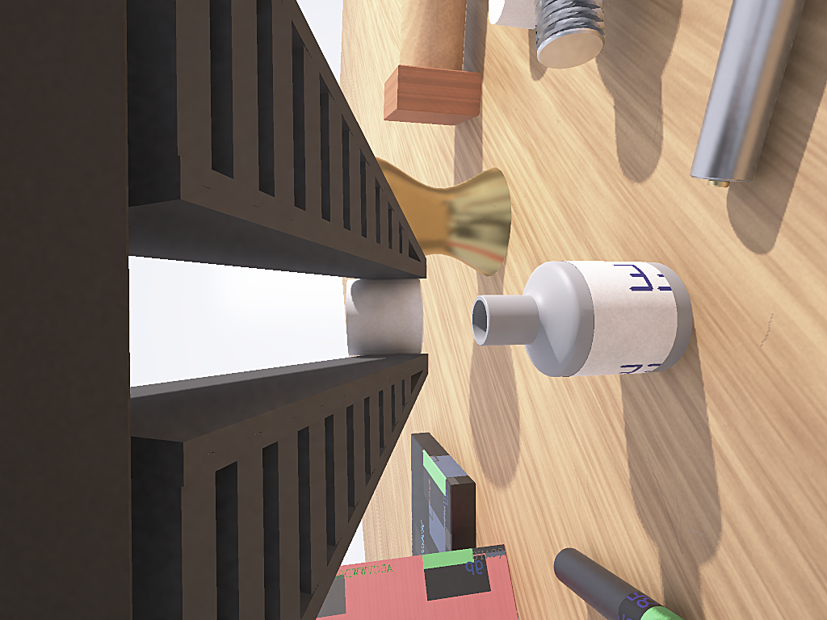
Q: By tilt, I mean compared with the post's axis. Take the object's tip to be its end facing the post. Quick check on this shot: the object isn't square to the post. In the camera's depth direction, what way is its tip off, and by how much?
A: Toward the camera, 8.3°

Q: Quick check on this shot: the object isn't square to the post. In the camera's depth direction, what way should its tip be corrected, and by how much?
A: Away from the camera, 8.3°

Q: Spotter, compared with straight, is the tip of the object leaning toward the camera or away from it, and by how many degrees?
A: Toward the camera, 8.3°

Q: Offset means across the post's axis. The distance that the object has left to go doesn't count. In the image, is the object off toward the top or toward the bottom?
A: Top

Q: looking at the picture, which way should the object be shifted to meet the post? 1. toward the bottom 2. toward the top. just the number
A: 1
